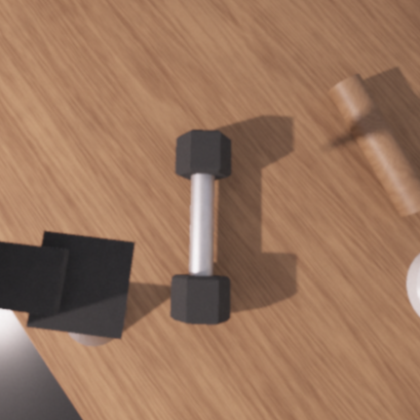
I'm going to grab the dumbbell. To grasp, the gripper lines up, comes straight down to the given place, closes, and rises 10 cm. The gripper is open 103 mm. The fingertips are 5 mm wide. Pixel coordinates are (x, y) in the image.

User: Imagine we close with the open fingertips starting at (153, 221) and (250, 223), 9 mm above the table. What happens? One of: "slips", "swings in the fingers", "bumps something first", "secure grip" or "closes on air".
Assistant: secure grip
